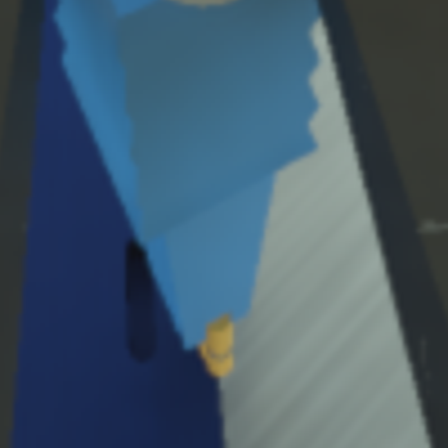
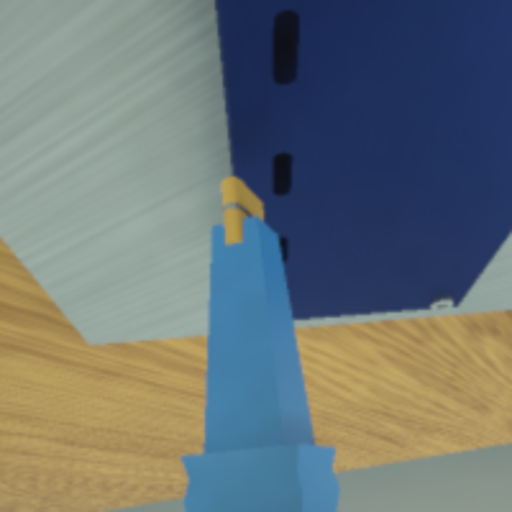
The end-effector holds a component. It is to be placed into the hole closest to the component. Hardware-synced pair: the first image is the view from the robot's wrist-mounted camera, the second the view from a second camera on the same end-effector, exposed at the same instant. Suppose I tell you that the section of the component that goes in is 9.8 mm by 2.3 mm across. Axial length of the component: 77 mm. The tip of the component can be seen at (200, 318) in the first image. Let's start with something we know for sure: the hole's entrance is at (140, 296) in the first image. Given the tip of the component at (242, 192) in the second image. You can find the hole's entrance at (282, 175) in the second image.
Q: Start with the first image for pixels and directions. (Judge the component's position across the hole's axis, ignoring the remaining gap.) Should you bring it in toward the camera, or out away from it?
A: Out away from it

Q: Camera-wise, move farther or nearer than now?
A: Farther

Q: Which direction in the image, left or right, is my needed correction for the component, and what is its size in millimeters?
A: Left, 5 mm

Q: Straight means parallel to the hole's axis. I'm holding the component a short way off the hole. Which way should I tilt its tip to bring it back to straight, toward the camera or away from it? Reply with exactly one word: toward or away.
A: away

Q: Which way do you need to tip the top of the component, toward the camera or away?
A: toward

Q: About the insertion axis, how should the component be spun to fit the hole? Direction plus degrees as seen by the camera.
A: CW 22°

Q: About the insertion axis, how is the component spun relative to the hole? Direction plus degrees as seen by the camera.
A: CCW 22°
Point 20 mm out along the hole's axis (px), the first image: (124, 208)
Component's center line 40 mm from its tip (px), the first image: (181, 48)
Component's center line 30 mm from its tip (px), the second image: (260, 424)
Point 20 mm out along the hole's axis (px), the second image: (296, 312)
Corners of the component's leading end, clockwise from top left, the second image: (219, 179), (235, 175), (263, 203), (248, 207)
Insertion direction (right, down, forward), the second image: [-0.09, -0.96, 0.26]
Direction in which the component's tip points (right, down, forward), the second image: [-0.08, -0.98, 0.16]
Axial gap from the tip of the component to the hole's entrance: 4 mm
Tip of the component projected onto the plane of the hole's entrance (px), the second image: (240, 162)
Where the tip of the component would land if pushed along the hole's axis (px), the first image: (202, 335)
